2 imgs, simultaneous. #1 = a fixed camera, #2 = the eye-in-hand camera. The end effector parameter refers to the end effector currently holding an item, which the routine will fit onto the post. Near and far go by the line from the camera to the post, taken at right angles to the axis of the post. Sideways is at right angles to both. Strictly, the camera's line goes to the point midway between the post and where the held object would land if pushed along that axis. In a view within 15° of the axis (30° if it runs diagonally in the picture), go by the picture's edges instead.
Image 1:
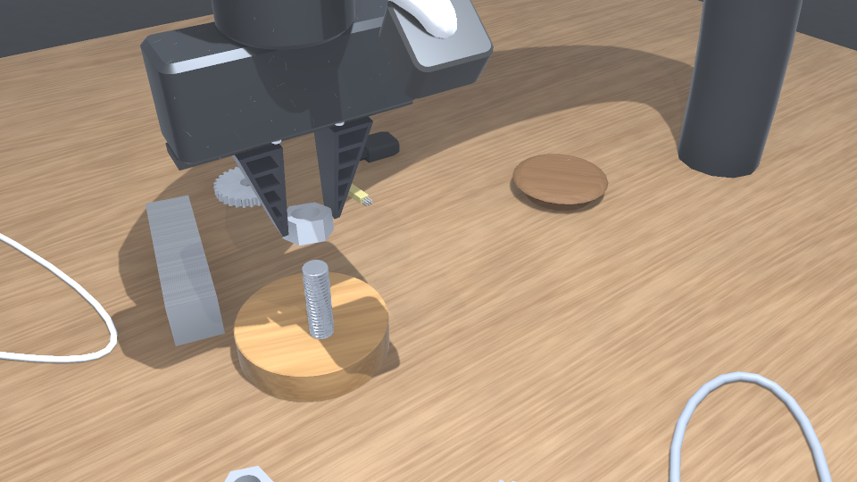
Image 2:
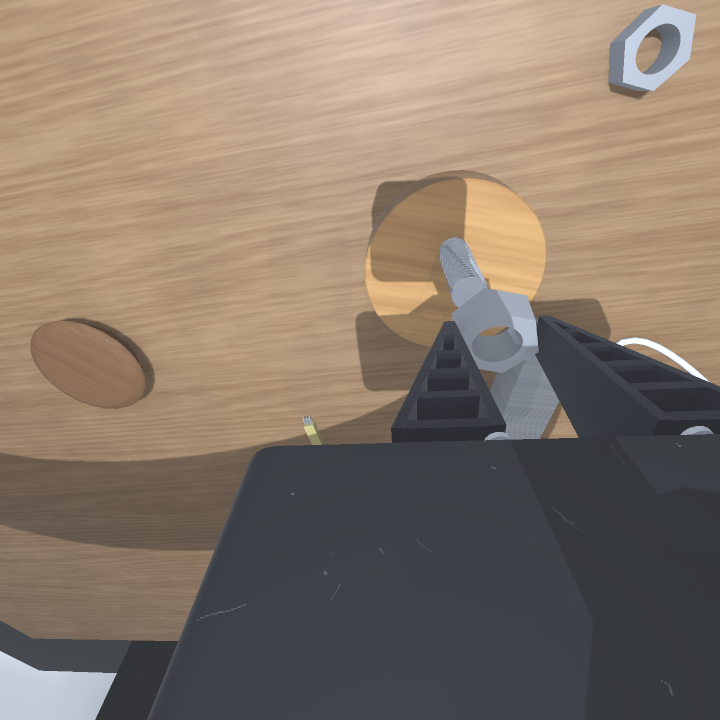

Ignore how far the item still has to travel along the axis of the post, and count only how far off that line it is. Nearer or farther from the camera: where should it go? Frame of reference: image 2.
farther
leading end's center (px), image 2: [490, 319]
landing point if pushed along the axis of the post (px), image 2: [477, 287]
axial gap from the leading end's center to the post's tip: 27.0 mm
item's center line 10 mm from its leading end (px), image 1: [306, 218]

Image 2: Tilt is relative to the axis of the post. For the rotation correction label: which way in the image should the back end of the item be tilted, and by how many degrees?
Right, 6°

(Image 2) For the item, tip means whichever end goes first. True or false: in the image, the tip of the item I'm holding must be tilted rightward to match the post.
False
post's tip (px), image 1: [314, 267]
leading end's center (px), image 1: [308, 234]

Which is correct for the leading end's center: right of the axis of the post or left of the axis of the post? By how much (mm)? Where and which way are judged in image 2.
3.6 mm right
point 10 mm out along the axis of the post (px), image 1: [313, 253]
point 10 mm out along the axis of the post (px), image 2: [474, 305]
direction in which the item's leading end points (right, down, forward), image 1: [0.04, 0.89, 0.45]
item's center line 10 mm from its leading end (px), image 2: [495, 337]
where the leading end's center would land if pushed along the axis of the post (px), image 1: [312, 271]
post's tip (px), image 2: [470, 294]

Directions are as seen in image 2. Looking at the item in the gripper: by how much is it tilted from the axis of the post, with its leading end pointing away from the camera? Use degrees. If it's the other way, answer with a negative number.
-8

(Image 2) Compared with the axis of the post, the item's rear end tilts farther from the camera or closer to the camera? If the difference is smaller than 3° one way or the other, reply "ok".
farther
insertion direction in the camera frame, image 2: [0.06, -0.59, 0.81]
